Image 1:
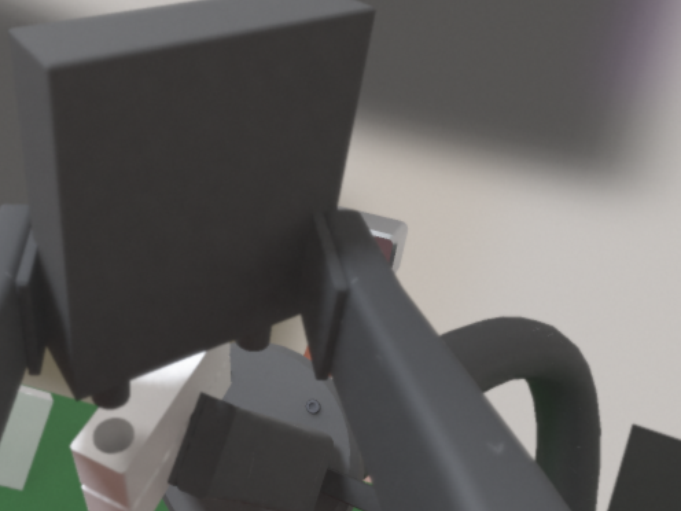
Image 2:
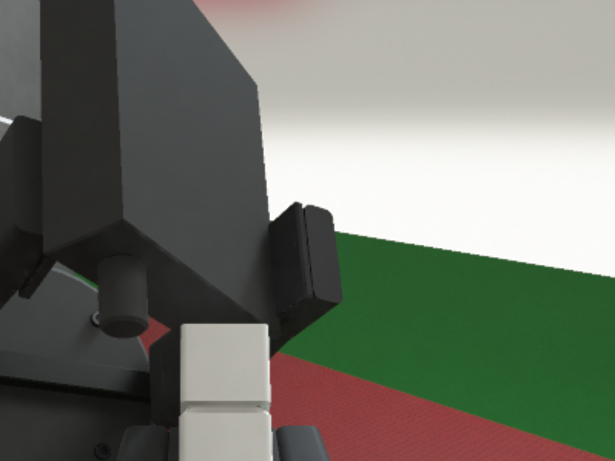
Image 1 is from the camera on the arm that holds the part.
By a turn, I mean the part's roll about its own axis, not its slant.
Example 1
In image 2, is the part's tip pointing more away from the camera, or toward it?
Toward
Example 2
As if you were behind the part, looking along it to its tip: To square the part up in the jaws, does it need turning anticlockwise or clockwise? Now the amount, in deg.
Clockwise, 29°
